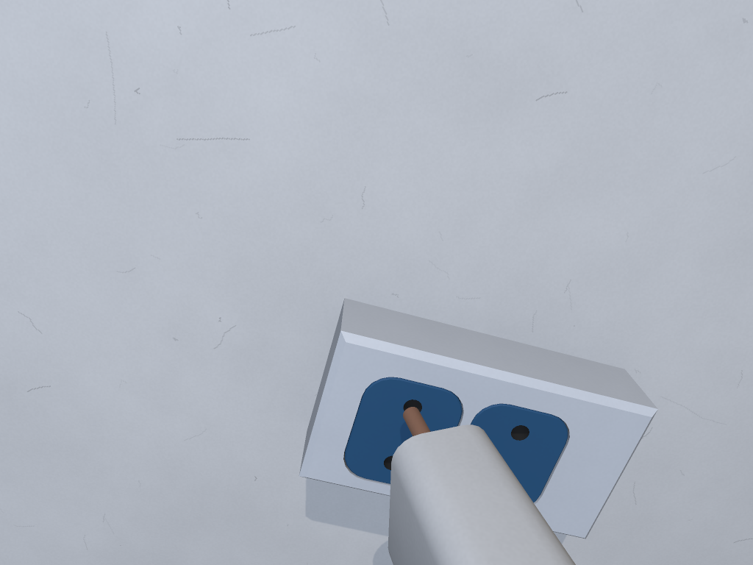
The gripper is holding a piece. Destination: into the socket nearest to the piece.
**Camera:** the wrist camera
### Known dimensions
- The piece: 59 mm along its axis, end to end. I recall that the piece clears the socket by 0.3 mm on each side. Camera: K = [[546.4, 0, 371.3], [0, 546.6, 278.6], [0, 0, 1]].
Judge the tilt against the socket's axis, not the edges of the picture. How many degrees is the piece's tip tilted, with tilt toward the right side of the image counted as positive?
-16°

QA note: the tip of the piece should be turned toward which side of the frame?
Right

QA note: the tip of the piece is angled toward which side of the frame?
Left

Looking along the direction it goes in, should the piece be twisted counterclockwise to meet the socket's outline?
No.

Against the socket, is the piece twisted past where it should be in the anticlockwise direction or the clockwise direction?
anticlockwise

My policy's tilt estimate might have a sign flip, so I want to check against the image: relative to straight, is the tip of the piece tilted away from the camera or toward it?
The tip is tilted toward the camera.

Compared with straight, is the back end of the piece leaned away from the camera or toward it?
Away from the camera

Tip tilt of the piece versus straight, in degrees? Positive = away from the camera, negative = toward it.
-7°

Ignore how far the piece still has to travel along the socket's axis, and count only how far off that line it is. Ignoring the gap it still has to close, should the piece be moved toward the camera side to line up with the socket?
No

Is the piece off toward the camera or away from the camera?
toward the camera

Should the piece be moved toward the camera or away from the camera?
away from the camera

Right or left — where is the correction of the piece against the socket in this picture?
Left

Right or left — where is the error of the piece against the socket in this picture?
Right

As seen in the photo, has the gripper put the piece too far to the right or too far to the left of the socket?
It has put it too far to the right.
